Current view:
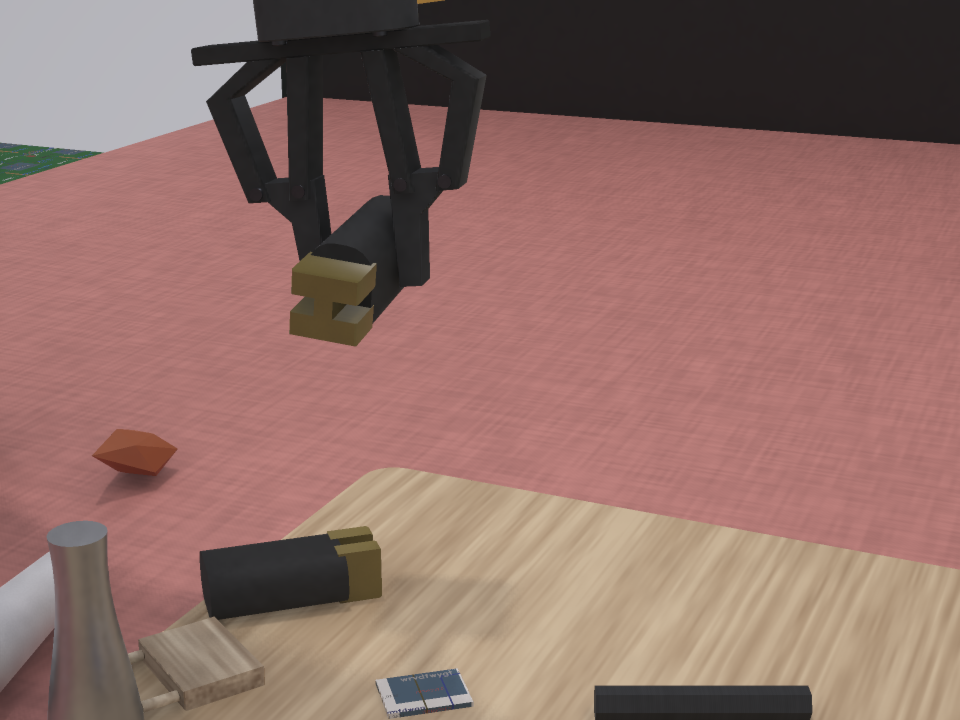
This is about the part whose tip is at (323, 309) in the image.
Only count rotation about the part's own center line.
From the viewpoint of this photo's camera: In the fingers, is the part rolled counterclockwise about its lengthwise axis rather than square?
no
